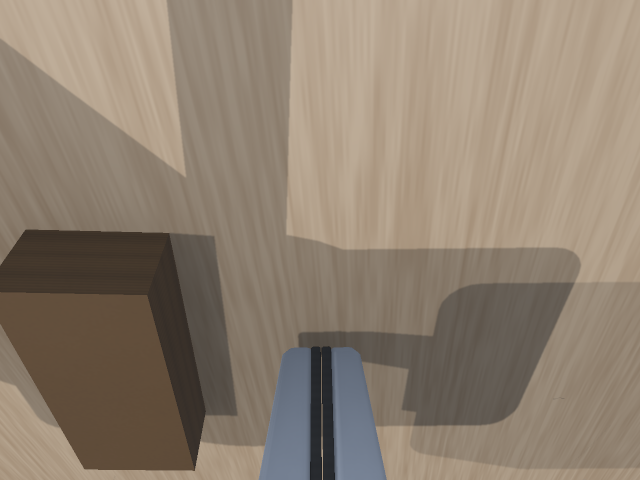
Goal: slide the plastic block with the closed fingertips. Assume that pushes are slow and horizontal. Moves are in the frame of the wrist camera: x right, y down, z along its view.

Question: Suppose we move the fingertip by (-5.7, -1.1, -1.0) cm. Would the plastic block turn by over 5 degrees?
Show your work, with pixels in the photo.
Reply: The push goes from (321, 355) to (27, 310).
In the photo, it goes mostly left.
The center of mass is at (121, 366). Projected to the push's height, it's at (126, 352).
The push's line passes above the center of mass.
Pushing left, above the center of mass, turns it counterclockwise.
Answer: Yes.

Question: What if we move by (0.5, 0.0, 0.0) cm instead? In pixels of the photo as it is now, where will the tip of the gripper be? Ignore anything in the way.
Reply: (346, 355)
